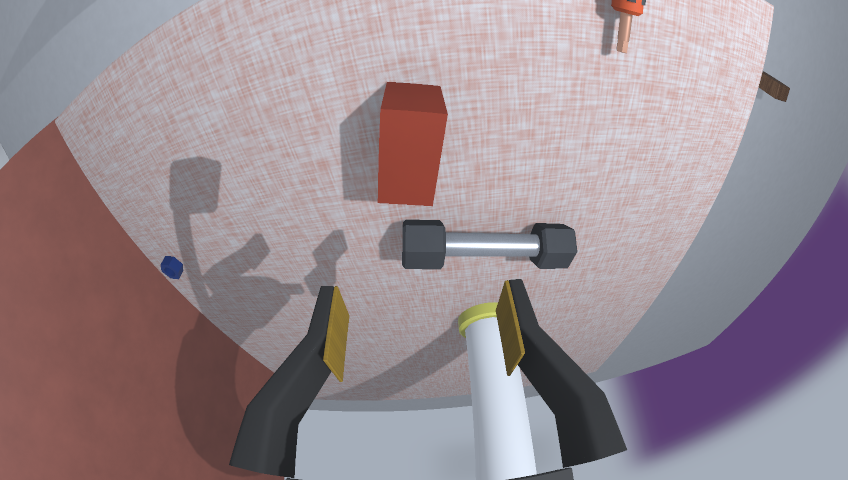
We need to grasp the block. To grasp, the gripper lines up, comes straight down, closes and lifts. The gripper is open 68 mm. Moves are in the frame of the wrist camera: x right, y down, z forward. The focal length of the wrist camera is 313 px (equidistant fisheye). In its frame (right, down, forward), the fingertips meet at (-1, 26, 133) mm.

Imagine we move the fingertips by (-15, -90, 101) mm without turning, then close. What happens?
It's held firmly, and lifts cleanly.
